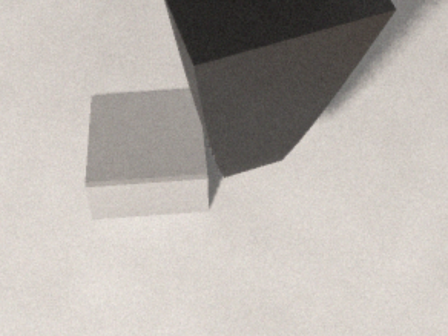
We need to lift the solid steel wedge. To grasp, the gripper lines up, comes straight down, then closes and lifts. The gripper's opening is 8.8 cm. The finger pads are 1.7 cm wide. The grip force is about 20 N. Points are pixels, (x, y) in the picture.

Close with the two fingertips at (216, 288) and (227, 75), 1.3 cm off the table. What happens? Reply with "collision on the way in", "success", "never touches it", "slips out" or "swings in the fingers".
slips out
